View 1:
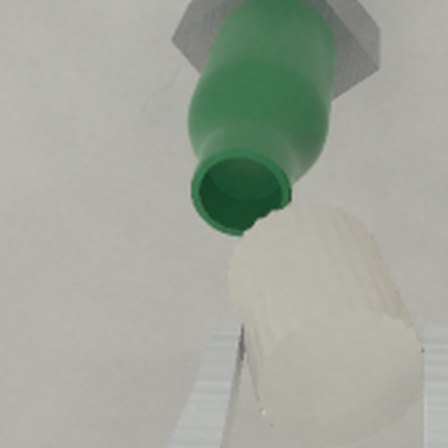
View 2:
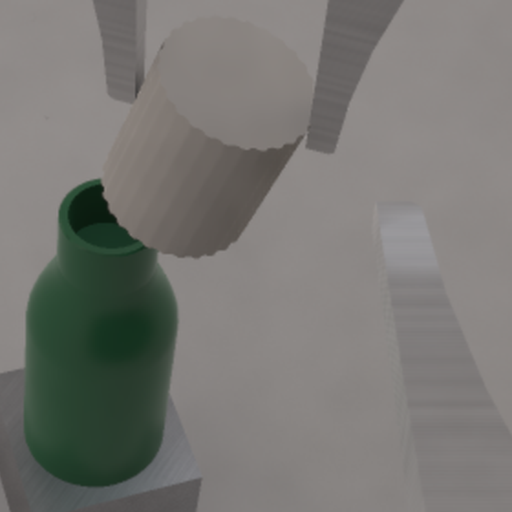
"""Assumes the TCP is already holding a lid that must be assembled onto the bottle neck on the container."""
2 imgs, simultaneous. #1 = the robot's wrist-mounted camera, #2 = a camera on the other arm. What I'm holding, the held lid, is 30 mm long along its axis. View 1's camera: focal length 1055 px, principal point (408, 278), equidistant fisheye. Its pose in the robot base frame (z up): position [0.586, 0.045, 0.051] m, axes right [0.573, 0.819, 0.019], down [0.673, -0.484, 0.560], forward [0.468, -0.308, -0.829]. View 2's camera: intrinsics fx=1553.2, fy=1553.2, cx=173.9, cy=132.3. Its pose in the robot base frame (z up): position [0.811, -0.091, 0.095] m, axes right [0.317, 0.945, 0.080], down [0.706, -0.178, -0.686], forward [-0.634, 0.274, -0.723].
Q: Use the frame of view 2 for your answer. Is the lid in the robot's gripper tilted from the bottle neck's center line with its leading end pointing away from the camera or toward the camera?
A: away
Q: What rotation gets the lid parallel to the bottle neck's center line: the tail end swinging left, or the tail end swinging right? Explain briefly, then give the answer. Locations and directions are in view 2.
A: Leading end at (176, 192)
20 mm back along its center line: (216, 119)
If it were straight, that would be at (186, 107)
The difference has a component of 31.3 px right
At about 6.49 px/mm, that's 31.3 / 6.49 = 4.8 mm
Its tail end leans asin(4.8 / 20) = 14° that way, so its leading end points left
So: left
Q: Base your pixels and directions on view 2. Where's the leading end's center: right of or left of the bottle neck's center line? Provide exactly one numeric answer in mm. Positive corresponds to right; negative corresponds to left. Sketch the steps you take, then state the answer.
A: Leading end at (176, 192), bottle neck at (110, 215)
Gap along the axis ≈ 16.4 mm
Pushed straight on, it lands at (168, 255)
Its miss has a component of 61.6 px right
Scale that way ≈ 5.79 px/mm
Offset = 61.6 / 5.79 = 10.6 mm
So: +10.6
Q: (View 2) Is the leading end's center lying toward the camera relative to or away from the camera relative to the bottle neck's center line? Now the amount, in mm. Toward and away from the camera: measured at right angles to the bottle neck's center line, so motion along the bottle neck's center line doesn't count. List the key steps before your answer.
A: View 2: leading end at (176, 192), bottle neck at (110, 215)
View 1: leading end at (303, 268), bottle neck at (240, 194)
Let g be the gap along the axis, d the offset away from view 2's camera, and s the offset to the right in view 2
s ≈ 10.6 mm
In view 2 it looks 4.6 mm out along the axis: 0.65 g + 0.76 d - 0.02 s = 4.6
In view 1 it looks 9.5 mm out along the axis: 0.51 g - 0.75 d - 0.42 s = 9.5
Solving: g = 16.2 mm, d = -7.6 mm
So: toward, 7.6 mm
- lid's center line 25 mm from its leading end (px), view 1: (336, 361)
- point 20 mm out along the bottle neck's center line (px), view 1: (226, 255)
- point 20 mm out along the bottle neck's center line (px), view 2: (116, 136)
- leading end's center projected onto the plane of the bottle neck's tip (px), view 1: (309, 218)
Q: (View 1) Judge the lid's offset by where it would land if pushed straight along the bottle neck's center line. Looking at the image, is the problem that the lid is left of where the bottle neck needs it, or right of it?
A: It's right of it.
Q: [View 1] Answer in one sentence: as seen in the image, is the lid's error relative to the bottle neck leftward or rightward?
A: Its error is rightward.
